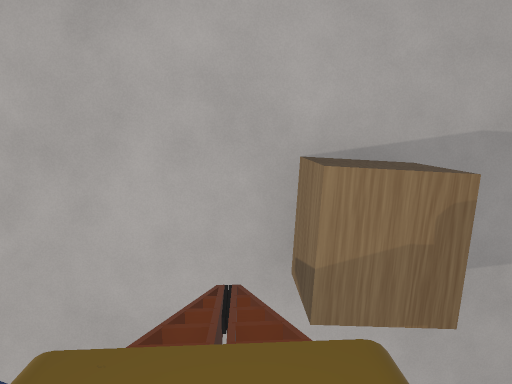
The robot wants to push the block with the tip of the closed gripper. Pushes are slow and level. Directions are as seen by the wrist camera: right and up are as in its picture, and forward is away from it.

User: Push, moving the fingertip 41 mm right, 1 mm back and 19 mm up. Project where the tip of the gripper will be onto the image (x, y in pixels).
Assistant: (330, 244)

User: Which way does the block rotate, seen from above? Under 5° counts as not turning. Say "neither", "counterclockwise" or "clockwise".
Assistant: neither

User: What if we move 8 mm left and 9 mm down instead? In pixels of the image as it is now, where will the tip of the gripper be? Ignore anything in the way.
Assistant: (209, 313)

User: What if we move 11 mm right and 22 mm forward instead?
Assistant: (256, 278)

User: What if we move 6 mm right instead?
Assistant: (243, 291)

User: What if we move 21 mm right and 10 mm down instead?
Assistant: (279, 316)
